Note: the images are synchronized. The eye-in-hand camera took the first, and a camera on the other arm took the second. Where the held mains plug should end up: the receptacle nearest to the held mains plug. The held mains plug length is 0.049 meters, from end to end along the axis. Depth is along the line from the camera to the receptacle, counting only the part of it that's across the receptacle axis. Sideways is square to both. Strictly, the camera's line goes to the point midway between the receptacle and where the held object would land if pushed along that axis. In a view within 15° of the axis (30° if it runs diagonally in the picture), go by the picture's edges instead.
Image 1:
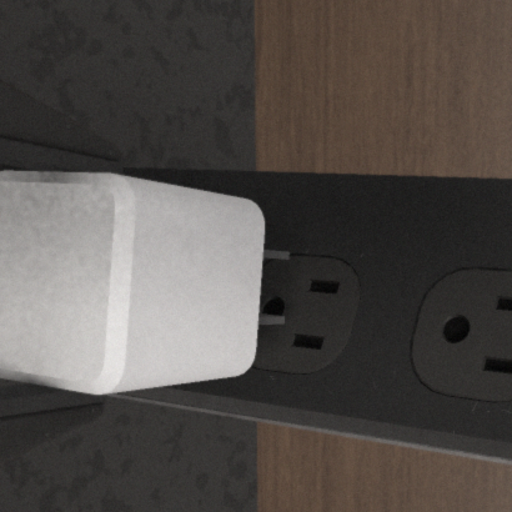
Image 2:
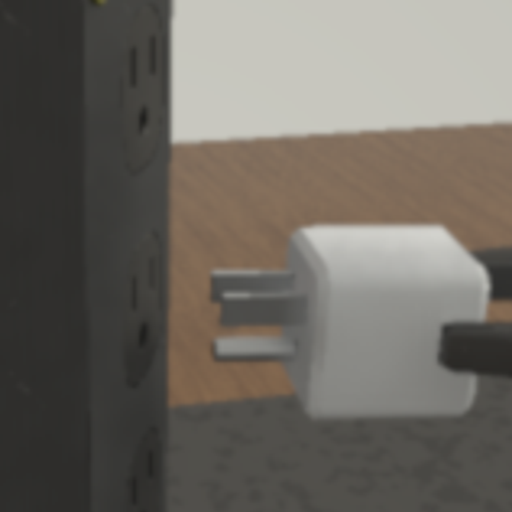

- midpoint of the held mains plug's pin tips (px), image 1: (253, 284)
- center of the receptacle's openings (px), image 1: (294, 311)
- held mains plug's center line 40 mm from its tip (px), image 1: (90, 279)
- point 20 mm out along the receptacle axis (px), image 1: (244, 274)
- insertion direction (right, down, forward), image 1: [0.31, 0.39, 0.87]
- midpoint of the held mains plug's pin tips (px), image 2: (214, 323)
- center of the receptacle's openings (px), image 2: (143, 309)
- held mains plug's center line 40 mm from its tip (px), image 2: (412, 319)
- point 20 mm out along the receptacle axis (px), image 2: (241, 319)
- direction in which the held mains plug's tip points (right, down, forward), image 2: [-1.00, 0.02, -0.07]
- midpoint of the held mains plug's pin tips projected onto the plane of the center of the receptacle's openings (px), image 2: (143, 315)
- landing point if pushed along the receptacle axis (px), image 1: (290, 310)

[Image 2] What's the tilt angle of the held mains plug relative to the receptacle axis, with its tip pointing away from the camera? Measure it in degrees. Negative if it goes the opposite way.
-21

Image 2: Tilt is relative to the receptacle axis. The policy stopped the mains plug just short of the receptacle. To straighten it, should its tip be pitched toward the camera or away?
Its tip should be pitched away from the camera.

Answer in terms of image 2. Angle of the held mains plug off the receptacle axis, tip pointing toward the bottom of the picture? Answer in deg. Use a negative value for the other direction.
+7

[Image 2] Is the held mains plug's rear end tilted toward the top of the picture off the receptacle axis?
yes

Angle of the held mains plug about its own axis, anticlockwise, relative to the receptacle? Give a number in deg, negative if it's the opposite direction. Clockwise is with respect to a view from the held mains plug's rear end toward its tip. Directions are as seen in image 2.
0

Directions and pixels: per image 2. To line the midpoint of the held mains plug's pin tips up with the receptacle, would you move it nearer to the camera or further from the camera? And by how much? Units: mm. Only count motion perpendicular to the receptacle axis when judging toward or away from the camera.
0 mm

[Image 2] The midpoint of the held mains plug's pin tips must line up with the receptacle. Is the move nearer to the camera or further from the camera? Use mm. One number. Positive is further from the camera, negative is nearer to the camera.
0

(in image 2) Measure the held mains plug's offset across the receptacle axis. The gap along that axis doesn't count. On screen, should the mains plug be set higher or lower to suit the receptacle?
higher

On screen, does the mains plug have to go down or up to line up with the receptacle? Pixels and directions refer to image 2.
Up
